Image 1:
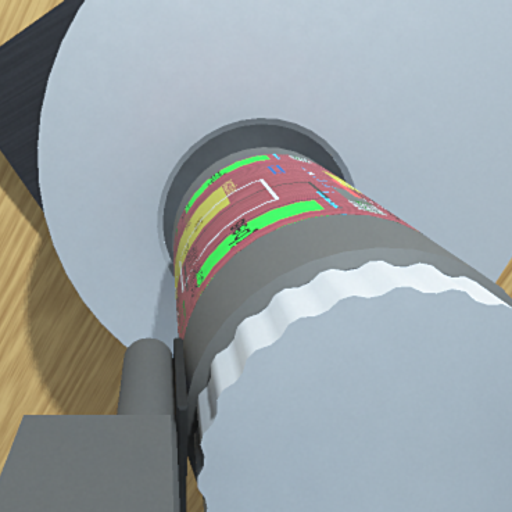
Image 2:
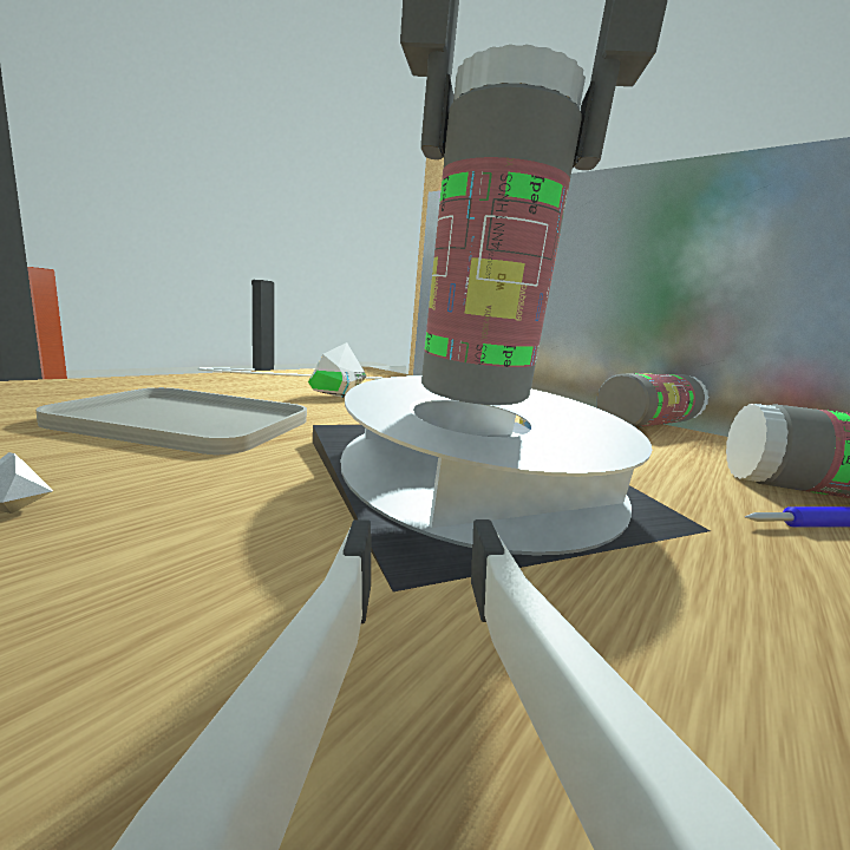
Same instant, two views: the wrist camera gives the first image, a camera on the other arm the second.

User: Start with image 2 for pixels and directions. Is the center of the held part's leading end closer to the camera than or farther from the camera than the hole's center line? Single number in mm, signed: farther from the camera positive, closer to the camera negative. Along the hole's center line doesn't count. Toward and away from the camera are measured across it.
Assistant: -1.7

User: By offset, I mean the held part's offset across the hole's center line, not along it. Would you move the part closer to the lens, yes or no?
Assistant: No

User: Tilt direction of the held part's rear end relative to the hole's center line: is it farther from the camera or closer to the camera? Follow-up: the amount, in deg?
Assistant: 0°

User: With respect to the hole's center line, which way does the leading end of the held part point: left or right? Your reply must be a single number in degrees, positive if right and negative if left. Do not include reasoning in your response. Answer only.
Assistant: 1

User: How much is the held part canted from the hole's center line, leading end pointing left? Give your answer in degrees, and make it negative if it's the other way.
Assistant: -1
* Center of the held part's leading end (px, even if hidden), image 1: (260, 237)
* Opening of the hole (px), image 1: (257, 222)
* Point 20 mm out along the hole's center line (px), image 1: (266, 236)
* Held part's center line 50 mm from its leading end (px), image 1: (286, 282)
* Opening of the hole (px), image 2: (472, 414)
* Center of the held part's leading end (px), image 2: (474, 391)
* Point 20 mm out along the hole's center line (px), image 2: (477, 379)
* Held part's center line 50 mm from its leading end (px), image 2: (488, 294)
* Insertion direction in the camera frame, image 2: [-0.12, 0.94, 0.31]
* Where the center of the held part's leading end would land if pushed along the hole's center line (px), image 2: (470, 415)
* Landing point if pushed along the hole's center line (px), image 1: (254, 227)

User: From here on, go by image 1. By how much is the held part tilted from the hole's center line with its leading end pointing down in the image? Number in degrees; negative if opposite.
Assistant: 0
